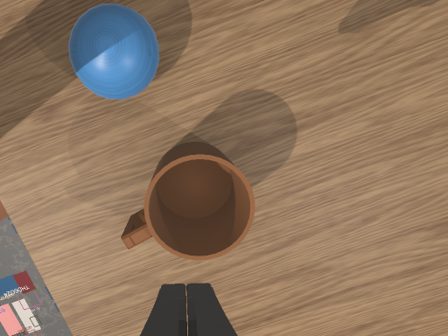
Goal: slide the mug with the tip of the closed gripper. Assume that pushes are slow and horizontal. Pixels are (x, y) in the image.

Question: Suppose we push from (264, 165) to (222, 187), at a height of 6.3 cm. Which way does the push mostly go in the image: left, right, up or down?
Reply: left

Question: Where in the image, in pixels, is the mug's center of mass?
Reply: (190, 194)

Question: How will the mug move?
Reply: It slides along with almost no turn.
